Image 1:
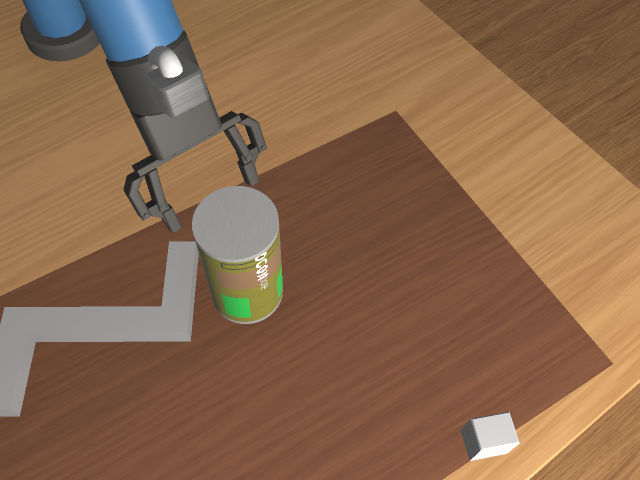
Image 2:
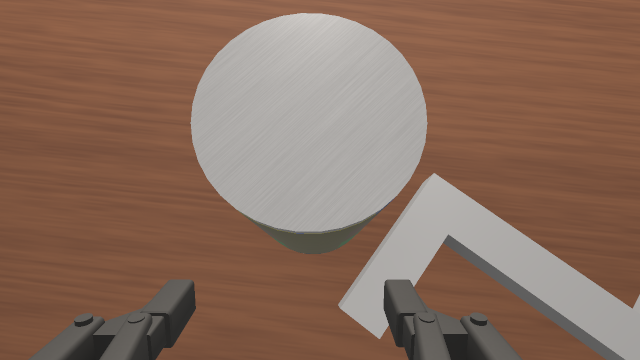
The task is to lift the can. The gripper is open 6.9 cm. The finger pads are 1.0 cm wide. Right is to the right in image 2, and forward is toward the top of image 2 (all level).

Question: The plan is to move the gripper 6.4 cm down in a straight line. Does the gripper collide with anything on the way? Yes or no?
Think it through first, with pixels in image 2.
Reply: Path of the gripper's tip: (289, 295) to (298, 287)
Height above the table: 7.6 cm to 1.3 cm
After 5.3 cm, a finger hits the Z-shaped solid steel block at (380, 298).
Answer: Yes
